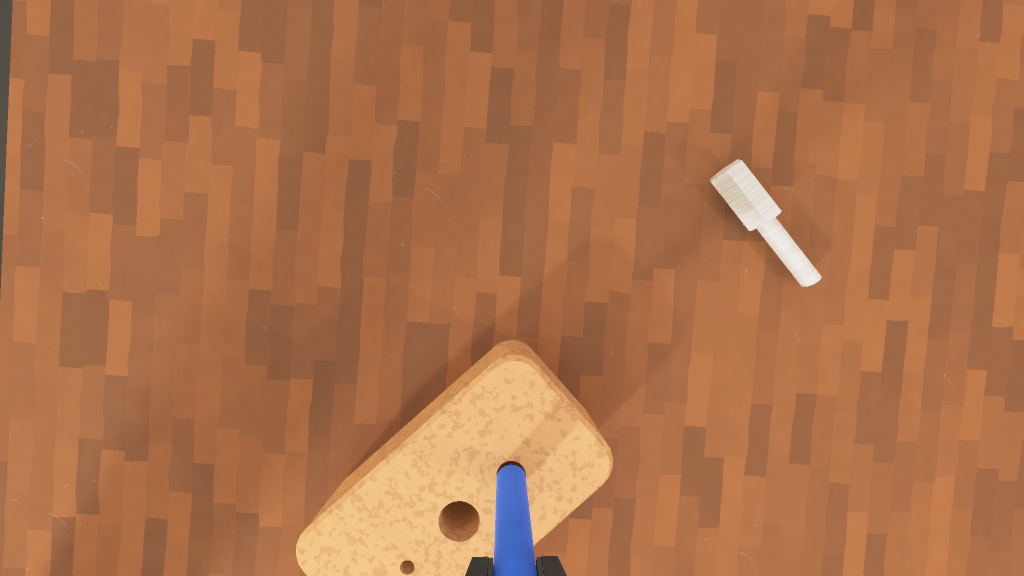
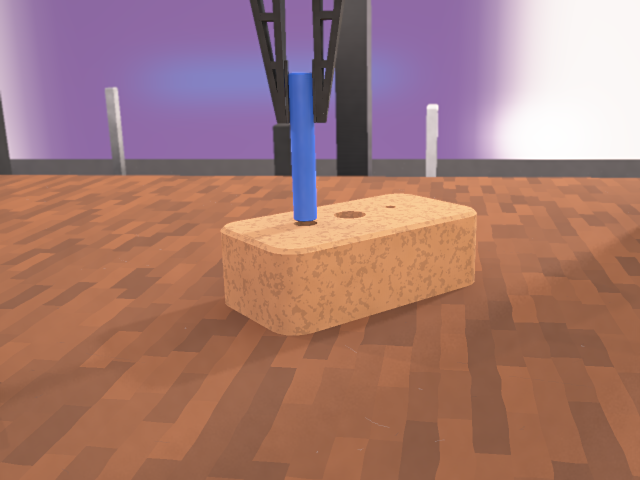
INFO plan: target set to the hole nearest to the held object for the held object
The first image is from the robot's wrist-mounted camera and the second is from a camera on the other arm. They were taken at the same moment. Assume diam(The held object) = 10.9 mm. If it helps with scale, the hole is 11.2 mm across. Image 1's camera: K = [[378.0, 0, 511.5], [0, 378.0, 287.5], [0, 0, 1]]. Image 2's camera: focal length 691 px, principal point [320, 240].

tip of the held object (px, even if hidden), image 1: [511, 478]
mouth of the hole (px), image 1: [511, 475]
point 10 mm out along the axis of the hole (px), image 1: [511, 490]
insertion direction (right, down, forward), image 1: [-0.02, -0.02, 1.00]
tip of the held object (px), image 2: [305, 219]
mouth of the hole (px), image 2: [305, 223]
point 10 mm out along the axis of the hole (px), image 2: [304, 202]
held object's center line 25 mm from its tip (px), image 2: [303, 166]
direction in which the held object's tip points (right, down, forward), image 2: [0.03, 0.96, 0.27]
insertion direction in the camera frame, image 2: [0.03, 0.97, 0.26]
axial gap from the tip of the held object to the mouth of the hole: 1.9 mm
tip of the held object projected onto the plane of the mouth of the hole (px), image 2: [305, 223]
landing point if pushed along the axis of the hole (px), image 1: [511, 475]
